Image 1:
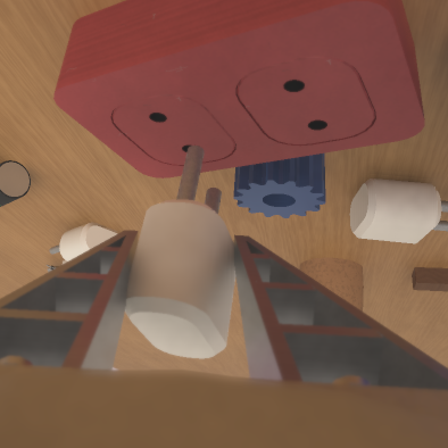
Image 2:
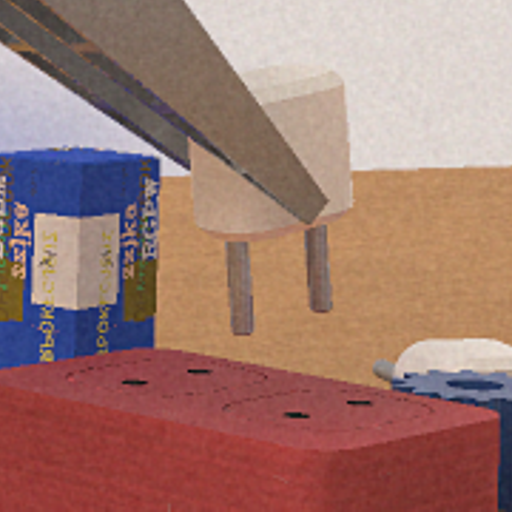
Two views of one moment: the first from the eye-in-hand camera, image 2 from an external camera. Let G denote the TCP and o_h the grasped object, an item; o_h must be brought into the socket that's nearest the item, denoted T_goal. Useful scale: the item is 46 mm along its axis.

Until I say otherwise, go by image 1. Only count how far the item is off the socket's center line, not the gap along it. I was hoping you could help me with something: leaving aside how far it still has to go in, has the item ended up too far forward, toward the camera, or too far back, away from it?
forward
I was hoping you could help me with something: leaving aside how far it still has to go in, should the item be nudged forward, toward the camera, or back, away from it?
back
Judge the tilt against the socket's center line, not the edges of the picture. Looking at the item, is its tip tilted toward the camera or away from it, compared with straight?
away
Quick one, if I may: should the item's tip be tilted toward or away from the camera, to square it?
Toward
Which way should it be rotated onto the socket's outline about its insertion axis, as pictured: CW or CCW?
CCW
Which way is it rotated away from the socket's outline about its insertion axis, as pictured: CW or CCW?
CW
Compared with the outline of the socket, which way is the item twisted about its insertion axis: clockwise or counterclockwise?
It's twisted clockwise.
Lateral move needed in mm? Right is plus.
-10.1 mm
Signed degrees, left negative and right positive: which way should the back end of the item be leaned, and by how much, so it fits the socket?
+4.8°
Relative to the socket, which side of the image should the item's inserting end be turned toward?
Left
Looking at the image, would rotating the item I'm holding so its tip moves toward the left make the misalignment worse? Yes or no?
No
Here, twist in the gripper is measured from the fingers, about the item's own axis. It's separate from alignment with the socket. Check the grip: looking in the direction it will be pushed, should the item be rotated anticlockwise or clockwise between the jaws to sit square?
It should be rotated clockwise between the jaws.
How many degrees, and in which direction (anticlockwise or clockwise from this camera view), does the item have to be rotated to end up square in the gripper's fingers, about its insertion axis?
18.1°, clockwise
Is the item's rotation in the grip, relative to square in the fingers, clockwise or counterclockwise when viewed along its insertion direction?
Counterclockwise
